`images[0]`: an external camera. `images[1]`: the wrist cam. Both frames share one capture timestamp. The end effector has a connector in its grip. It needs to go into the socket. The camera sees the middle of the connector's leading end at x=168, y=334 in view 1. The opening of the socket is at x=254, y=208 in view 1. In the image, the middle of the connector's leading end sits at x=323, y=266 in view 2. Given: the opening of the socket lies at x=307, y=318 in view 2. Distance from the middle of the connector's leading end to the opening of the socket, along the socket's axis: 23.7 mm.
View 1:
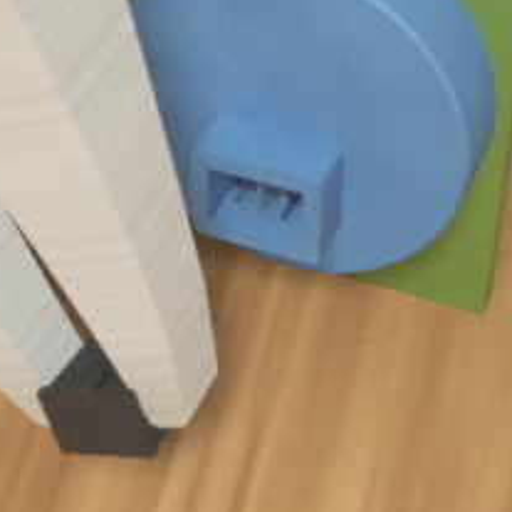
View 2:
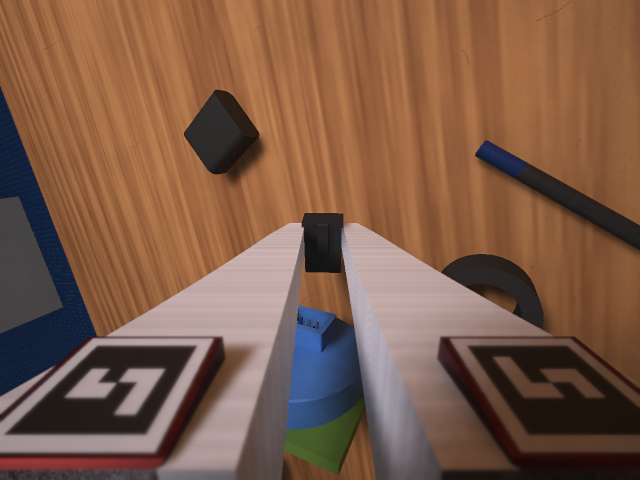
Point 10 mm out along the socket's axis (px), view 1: x=229, y=249
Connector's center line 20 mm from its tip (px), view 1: x=105, y=411
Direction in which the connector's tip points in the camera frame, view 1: [0.49, -0.66, 0.58]
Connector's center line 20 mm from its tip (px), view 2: x=323, y=226
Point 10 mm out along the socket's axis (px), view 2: x=307, y=298
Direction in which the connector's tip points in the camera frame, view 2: [0.01, 0.90, 0.44]
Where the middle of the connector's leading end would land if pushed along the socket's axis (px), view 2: x=323, y=312
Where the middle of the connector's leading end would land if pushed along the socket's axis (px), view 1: x=230, y=236

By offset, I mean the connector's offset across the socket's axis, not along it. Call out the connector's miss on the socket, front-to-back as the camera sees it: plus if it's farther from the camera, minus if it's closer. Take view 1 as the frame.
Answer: +9 mm

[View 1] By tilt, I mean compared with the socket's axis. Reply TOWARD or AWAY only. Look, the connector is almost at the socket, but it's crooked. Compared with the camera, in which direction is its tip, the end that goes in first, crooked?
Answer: AWAY

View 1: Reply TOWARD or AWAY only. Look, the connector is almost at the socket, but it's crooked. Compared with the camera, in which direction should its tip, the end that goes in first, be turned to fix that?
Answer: TOWARD

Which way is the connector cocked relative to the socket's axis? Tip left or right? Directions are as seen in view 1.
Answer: Right

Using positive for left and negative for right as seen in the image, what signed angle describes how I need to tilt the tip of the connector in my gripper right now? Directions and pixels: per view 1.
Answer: 5°

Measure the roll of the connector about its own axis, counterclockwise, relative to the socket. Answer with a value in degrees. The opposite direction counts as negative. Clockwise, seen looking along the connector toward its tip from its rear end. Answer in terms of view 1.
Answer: 21

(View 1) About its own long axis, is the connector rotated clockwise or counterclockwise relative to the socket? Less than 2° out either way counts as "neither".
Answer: Counterclockwise

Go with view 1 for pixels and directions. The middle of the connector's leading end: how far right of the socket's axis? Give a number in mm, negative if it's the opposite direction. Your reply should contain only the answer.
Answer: -1

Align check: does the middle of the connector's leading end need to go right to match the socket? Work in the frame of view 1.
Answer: Yes

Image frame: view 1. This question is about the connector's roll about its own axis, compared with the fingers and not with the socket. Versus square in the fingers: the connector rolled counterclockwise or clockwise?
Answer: Clockwise

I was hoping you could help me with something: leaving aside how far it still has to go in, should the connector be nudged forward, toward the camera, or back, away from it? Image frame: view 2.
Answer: forward

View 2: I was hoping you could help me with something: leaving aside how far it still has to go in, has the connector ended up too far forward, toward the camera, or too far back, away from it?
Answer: back

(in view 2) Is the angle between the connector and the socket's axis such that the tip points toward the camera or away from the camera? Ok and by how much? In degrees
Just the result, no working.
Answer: Away, 7°

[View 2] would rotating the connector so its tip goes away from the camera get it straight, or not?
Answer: no
